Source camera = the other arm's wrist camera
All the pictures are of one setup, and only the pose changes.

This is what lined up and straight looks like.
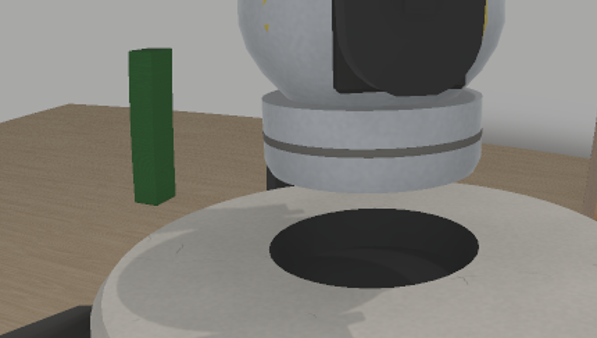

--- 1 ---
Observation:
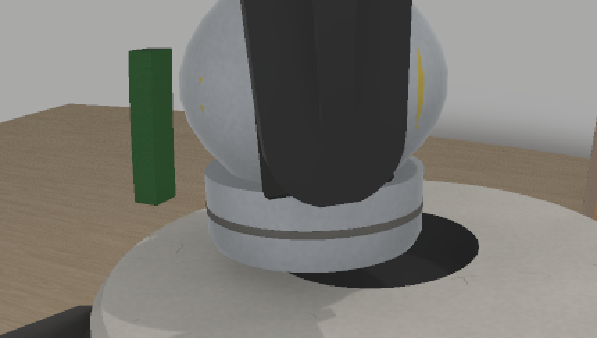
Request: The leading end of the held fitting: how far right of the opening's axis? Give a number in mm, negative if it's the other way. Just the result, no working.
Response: -8

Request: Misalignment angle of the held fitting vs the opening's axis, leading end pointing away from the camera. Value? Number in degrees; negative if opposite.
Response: -1
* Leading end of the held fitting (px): (315, 232)
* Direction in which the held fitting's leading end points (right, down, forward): [-0.03, 0.94, 0.34]
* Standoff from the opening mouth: 3 mm

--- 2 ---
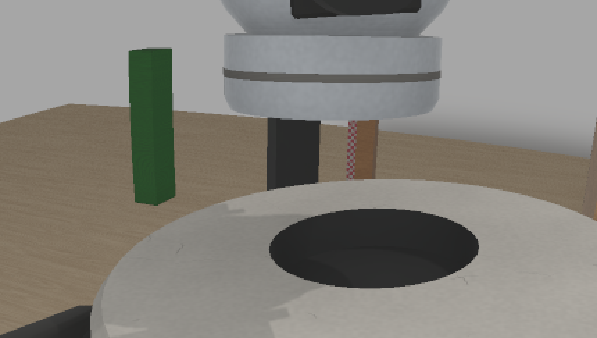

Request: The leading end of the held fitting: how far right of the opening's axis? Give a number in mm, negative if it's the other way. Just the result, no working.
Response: -6

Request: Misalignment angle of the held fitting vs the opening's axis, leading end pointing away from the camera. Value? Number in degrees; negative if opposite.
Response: -1
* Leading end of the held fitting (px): (331, 104)
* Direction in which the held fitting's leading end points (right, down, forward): [-0.04, 0.94, 0.34]
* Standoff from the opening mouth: 20 mm

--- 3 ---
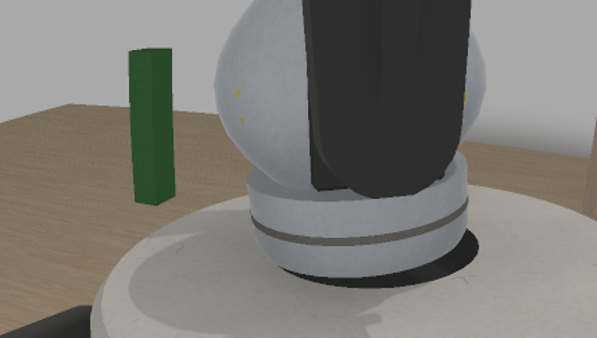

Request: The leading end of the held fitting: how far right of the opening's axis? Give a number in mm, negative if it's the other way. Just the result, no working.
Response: -2

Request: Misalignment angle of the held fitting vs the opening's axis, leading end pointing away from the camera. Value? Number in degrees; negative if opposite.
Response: 1
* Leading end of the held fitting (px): (361, 232)
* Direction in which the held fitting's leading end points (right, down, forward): [0.05, 0.92, 0.38]
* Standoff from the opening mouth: 2 mm

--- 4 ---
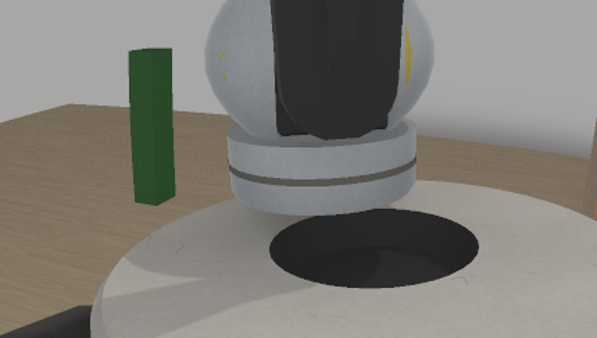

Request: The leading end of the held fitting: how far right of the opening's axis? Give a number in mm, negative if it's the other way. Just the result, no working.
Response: -7

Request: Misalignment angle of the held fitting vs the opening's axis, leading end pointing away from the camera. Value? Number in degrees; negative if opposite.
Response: 0
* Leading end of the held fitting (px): (323, 186)
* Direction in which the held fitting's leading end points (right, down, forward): [0.00, 0.93, 0.36]
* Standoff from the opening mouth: 5 mm

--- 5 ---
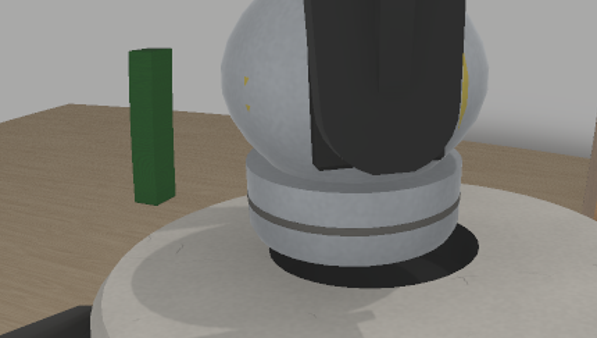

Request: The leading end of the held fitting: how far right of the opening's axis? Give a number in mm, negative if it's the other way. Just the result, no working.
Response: -3

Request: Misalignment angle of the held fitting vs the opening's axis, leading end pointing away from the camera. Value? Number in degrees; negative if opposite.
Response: 4
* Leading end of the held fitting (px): (353, 220)
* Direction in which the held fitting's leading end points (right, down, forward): [-0.03, 0.91, 0.42]
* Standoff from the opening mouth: 3 mm

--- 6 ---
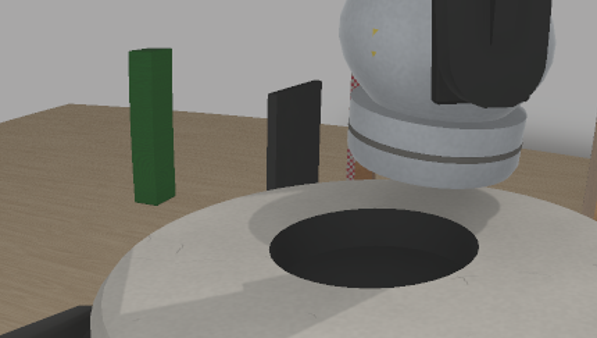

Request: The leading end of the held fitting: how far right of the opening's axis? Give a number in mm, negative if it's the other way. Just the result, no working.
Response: 9

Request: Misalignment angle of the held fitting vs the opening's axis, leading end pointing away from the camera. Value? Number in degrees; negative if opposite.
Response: 7
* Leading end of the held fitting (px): (432, 155)
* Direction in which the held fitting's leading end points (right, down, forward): [-0.10, 0.88, 0.46]
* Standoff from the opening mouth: 8 mm

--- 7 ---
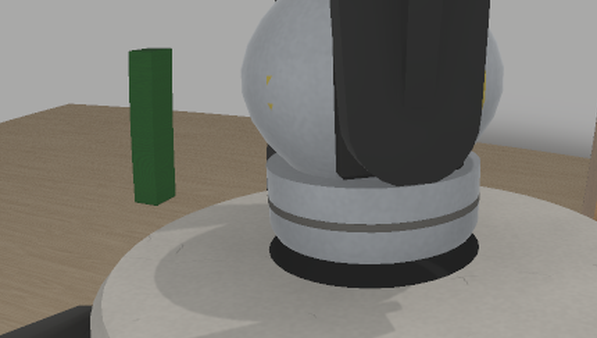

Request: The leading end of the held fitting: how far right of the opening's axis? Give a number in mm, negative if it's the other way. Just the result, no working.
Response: 0

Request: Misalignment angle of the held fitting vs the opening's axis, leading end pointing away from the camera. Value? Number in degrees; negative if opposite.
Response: 0
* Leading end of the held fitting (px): (374, 224)
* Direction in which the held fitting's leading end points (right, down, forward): [0.00, 0.93, 0.36]
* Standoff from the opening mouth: 3 mm
